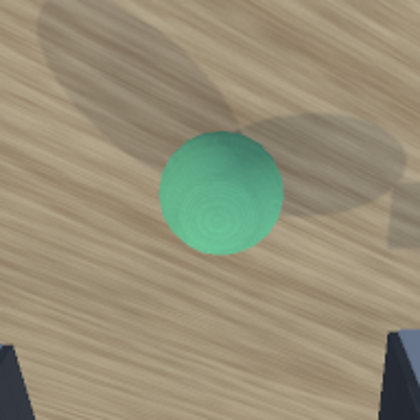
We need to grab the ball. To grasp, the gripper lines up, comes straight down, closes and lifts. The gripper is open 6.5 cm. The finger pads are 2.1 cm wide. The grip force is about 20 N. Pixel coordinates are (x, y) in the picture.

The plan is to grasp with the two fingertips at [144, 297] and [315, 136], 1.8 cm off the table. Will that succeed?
Yes
